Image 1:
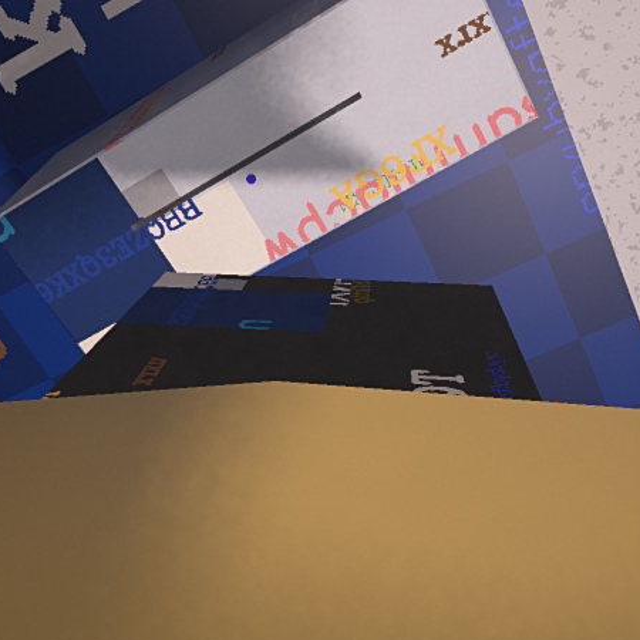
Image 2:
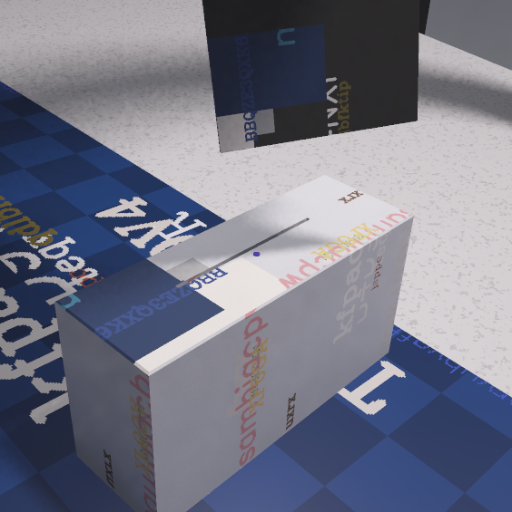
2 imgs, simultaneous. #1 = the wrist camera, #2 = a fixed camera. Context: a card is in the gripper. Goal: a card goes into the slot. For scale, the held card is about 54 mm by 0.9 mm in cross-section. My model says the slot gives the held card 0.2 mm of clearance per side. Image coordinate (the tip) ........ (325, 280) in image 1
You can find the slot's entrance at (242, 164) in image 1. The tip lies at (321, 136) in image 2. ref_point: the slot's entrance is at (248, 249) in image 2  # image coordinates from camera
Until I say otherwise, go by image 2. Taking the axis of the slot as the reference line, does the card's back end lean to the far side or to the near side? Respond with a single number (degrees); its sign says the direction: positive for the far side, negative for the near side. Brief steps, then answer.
If it were straight, the card would be seen about 66° from end-on
It's seen about 71° from end-on
Its back end leans 71 - 66 = 5° to the far side, so its tip points to the near side
So: +5
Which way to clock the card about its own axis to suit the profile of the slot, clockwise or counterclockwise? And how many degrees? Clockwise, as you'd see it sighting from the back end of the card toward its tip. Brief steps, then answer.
Across its tip, its midline runs from (225, 152) to (411, 121)
Matched to the slot, that would run from (252, 166) to (379, 110)
So it's rolled about 31° clockwise
So: 31 degrees counterclockwise
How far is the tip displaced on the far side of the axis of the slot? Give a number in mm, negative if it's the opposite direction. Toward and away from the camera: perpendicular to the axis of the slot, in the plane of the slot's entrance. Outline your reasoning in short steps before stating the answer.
Image 2: tip at (321, 136), slot at (248, 249)
Image 1: tip at (325, 280), slot at (242, 164)
Let g be the gap along the axis, d the offset away from image 2's camera, and s the offset to the right in image 2
s ≈ 18.1 mm
In image 2 it looks 30.3 mm out along the axis: 0.84 g + 0.55 d - 0.03 s = 30.3
In image 1 it looks 15.0 mm out along the axis: 0.27 g - 0.96 d + 0.07 s = 15.0
Solving: g = 38.9 mm, d = -3.4 mm
So: -3.4
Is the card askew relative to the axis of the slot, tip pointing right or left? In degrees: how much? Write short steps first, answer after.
Tip at (321, 136)
30 mm back along its center line: (316, 16)
If it were straight, that would be at (333, 19)
The difference has a component of 16.7 px left
At about 4.19 px/mm, that's 16.7 / 4.19 = 4.0 mm
Its back end leans asin(4.0 / 30) = 8° that way, so its tip points right
So: 8 degrees right
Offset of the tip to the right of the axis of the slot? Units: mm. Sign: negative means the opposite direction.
+18.1
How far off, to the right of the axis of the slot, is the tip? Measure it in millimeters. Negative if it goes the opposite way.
+18.1
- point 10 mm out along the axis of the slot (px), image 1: (238, 178)
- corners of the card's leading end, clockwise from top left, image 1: (174, 271), (483, 284), (482, 289), (174, 277)
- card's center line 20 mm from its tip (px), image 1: (316, 316)
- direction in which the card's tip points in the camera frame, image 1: [0.12, -0.33, 0.94]
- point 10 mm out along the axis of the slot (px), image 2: (249, 220)
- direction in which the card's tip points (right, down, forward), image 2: [0.07, 0.88, 0.47]
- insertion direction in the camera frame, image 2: [-0.07, 0.83, 0.56]
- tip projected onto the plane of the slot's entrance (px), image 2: (309, 260)
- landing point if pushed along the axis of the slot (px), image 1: (320, 207)
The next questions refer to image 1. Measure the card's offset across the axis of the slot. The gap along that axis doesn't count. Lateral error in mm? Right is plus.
16.7 mm
